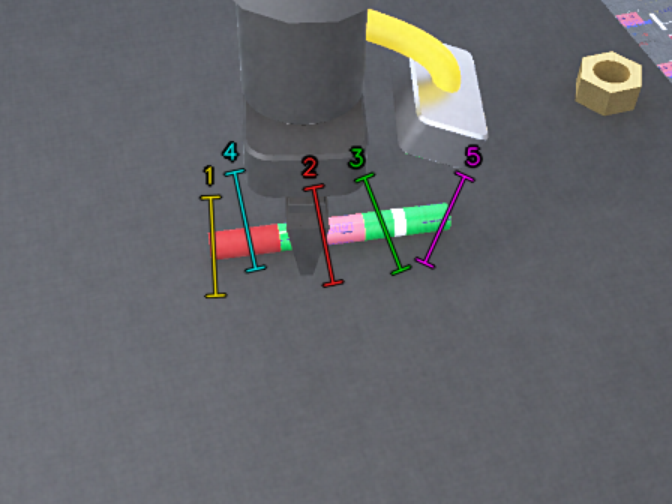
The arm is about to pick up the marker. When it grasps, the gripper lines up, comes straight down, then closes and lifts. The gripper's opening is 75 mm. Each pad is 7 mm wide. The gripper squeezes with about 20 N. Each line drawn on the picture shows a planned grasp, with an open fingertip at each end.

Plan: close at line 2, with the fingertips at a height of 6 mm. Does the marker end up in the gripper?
Yes
